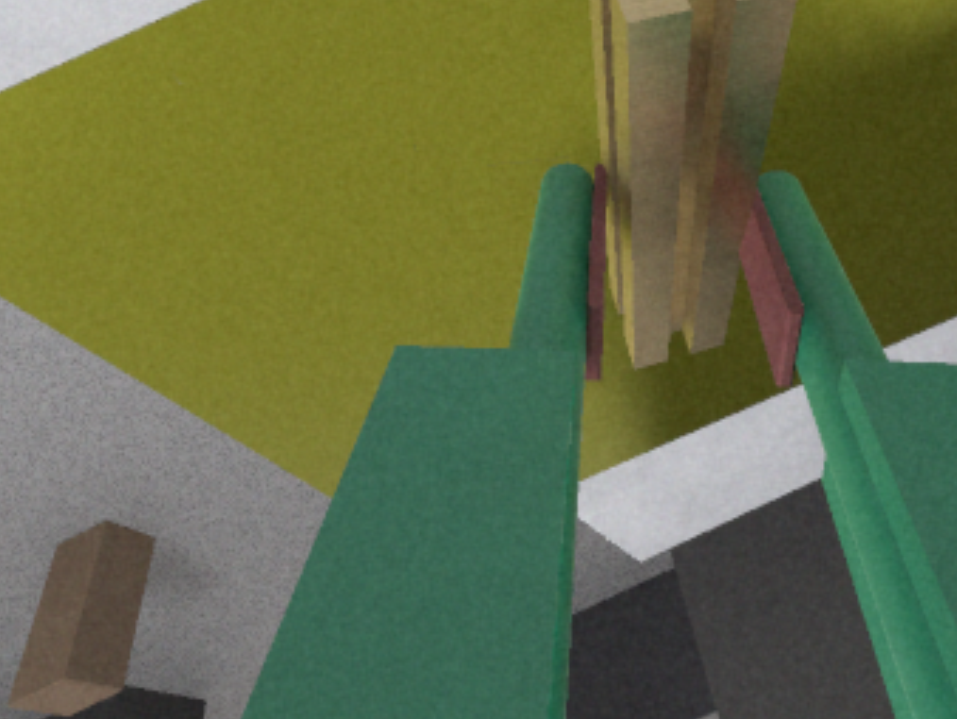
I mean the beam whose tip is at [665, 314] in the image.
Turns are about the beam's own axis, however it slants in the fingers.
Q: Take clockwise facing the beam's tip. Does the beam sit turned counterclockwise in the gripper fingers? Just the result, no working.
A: No
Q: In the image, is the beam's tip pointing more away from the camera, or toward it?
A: Away
